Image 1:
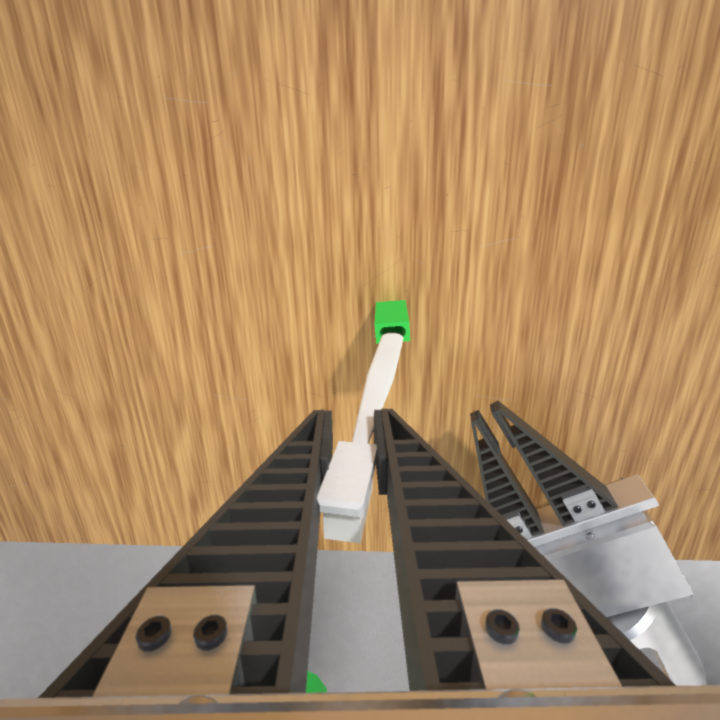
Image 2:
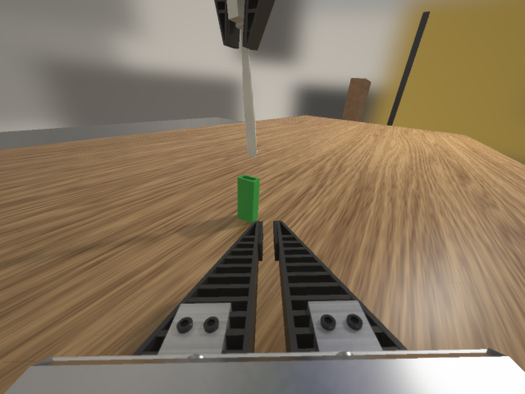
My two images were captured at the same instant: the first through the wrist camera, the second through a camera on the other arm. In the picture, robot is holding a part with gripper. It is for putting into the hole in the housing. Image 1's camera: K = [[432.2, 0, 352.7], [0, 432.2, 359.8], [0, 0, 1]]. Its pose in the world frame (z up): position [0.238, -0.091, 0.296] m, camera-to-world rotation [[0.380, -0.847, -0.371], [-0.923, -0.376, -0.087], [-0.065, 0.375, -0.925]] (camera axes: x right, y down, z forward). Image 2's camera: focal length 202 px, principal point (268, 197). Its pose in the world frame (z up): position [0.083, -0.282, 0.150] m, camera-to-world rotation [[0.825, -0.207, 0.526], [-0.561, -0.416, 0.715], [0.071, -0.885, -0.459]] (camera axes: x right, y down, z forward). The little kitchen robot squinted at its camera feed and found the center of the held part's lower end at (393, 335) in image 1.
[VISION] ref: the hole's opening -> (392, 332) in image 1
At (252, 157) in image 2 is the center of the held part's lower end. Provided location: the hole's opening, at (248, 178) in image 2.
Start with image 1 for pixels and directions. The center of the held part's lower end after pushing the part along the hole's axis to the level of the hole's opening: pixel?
(392, 323)

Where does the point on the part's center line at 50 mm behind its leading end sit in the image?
(379, 378)

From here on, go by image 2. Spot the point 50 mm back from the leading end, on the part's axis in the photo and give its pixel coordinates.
(248, 97)

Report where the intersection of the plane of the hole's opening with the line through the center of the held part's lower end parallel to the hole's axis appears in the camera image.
(251, 176)

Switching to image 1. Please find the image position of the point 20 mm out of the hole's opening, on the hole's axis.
(393, 345)

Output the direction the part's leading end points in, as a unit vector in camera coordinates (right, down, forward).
[0.18, -0.38, 0.91]

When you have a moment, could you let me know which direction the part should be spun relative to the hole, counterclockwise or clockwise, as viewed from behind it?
Counterclockwise

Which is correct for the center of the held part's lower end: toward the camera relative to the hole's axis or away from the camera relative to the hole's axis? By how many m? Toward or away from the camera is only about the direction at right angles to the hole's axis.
toward, 0.0050 m

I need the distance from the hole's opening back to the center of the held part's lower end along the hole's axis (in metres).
0.0195 m

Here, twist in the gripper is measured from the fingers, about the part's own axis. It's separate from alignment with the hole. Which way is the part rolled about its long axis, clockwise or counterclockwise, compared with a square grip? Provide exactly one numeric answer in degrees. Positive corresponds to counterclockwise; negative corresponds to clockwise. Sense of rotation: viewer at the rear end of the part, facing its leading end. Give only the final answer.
0
